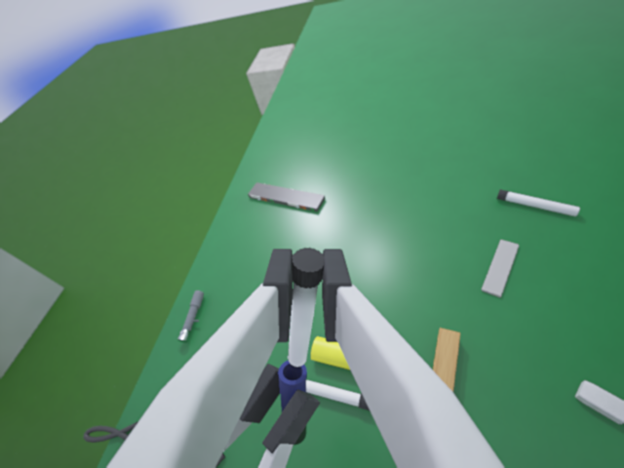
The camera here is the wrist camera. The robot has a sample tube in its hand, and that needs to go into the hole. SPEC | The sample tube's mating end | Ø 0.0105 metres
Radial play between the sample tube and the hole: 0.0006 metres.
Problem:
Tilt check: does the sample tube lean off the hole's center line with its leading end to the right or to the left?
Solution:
Left

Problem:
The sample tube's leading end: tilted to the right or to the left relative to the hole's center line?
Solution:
Left

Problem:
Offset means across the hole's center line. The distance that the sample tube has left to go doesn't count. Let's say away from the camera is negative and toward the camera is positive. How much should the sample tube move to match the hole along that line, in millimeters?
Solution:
+1.9 mm

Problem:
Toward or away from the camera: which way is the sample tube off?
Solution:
Away from the camera

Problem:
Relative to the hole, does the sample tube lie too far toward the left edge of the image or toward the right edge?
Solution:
It lies too far toward the right edge.

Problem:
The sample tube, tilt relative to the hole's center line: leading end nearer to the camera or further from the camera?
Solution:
Further

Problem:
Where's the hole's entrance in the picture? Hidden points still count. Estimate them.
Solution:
(292, 371)

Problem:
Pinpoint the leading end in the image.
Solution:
(297, 358)

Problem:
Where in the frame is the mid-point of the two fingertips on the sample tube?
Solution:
(307, 273)

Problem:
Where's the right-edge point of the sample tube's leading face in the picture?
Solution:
(305, 358)

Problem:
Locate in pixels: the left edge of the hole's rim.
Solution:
(282, 372)

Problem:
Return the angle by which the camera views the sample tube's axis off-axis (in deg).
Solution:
25°

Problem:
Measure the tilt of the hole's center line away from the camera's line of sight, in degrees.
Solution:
34°

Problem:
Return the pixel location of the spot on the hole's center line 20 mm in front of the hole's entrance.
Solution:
(291, 349)

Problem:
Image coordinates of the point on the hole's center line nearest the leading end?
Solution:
(292, 361)

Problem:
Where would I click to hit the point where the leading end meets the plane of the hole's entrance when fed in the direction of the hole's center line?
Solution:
(297, 368)

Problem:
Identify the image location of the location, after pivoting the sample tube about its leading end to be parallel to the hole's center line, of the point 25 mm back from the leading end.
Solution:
(296, 328)
